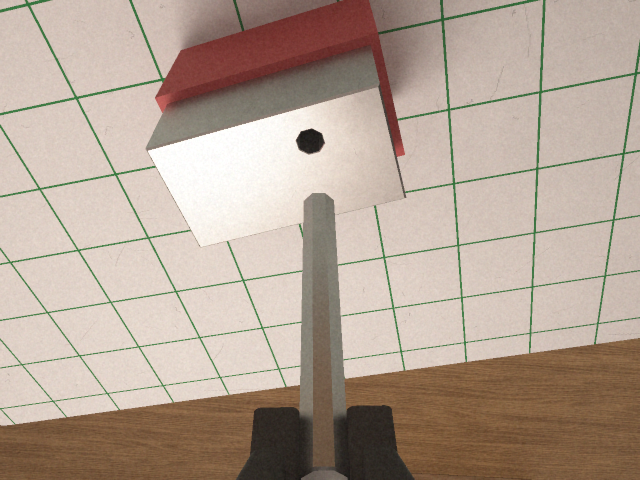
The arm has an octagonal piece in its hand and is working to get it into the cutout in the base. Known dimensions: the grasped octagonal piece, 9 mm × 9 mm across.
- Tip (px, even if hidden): [318, 204]
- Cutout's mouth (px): [310, 141]
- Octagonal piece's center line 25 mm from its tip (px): [319, 258]
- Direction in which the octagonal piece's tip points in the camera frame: [-0.01, -0.61, 0.79]
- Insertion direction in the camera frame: [-0.01, -0.62, 0.78]
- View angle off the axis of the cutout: 28°
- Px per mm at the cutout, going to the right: 2.8
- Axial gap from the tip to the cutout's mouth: 40 mm
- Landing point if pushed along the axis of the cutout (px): [318, 140]
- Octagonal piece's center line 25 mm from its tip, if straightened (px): [319, 258]
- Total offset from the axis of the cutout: 3 mm
